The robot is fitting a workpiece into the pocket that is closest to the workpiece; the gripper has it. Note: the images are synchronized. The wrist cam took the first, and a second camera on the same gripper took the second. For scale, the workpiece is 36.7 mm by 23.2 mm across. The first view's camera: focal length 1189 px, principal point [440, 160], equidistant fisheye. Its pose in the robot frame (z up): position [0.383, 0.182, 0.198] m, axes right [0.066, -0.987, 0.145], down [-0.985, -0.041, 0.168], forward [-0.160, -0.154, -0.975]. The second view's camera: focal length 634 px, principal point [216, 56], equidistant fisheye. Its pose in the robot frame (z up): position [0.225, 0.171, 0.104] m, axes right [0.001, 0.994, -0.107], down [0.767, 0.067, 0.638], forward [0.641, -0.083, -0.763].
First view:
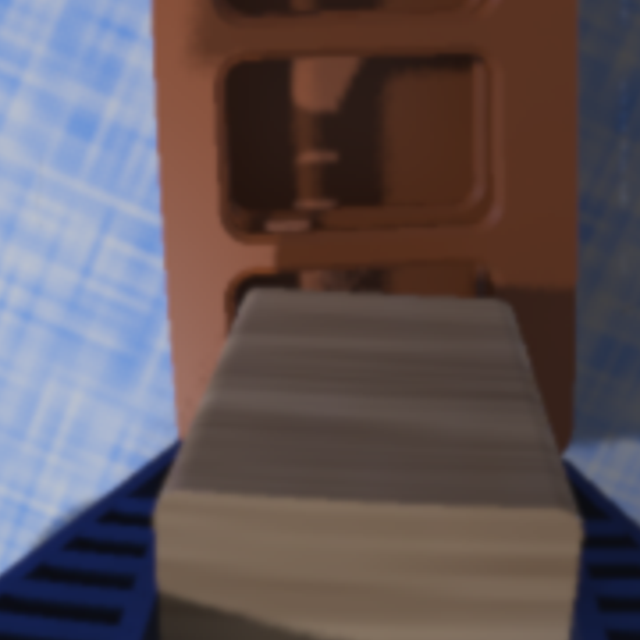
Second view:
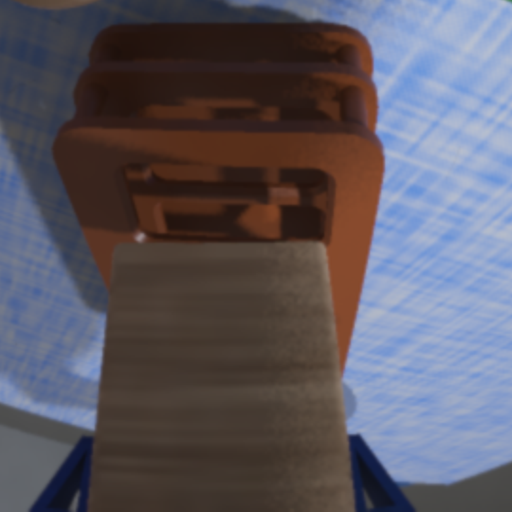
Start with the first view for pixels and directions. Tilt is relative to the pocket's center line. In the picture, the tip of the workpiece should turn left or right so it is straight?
left
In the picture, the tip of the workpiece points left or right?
right
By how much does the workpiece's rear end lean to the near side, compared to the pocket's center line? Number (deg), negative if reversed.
+2
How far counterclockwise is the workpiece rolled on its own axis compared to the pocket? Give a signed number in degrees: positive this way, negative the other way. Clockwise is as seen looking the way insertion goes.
-4
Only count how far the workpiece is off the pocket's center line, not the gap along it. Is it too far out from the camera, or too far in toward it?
Too far in toward the camera, 1.6 mm.
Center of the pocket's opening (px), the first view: [367, 353]
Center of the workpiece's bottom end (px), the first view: [375, 374]
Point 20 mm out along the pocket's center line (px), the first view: [380, 401]
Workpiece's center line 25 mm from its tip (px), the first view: [372, 446]
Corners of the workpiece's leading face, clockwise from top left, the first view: [244, 286], [514, 300], [501, 456], [242, 443]
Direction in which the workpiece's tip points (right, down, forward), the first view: [-0.04, -0.17, 0.98]
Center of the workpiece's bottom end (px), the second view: [219, 277]
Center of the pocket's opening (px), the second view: [226, 212]
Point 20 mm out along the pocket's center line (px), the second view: [215, 302]
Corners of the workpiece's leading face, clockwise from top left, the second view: [112, 241], [327, 240], [312, 303], [127, 305]
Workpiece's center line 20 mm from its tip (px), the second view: [220, 377]
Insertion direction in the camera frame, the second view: [0.11, -0.64, 0.76]
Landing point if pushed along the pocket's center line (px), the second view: [227, 217]
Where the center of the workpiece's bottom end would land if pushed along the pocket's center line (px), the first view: [366, 342]
